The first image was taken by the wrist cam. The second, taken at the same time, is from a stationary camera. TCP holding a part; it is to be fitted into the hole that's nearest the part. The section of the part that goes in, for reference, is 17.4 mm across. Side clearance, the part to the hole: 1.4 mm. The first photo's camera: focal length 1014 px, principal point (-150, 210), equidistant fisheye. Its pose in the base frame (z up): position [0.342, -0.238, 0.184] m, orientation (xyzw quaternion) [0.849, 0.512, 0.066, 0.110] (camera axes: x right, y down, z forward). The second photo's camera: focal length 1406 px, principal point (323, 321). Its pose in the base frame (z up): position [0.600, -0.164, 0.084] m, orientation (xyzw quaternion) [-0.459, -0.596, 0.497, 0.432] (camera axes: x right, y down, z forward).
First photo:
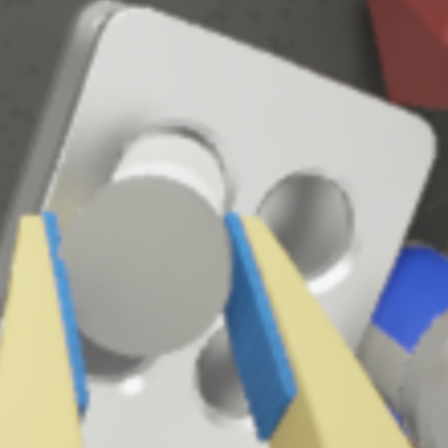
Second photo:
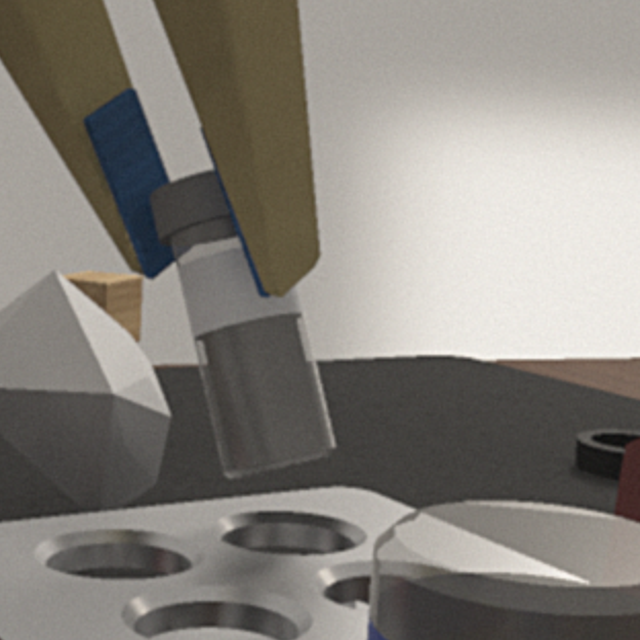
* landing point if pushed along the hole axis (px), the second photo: (277, 524)
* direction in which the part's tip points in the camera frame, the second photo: [0.23, 0.97, -0.10]
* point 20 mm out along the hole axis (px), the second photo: (296, 400)
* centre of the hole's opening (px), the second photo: (289, 531)
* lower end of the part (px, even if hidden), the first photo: (169, 188)
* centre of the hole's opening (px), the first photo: (174, 186)
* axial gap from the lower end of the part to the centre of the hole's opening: 8.9 mm
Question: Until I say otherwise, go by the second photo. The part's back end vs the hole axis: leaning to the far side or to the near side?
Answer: far side
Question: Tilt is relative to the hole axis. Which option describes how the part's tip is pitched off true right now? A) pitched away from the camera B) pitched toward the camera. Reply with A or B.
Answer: B
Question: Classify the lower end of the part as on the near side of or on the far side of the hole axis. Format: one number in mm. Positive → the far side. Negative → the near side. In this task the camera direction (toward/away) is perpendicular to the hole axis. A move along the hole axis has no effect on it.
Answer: 3.9
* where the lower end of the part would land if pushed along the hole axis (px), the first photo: (153, 176)
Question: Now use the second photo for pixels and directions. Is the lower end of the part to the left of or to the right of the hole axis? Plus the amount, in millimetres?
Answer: 1.7 mm left
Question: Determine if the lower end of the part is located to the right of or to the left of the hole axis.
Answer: left
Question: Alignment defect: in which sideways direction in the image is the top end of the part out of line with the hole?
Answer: Left
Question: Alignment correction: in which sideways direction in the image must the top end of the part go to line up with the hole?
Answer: Right
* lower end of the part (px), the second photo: (281, 466)
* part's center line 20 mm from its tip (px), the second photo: (251, 338)
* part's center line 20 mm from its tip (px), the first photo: (159, 220)
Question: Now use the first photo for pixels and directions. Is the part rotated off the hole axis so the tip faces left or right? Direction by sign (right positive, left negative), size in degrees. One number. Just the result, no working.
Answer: 21
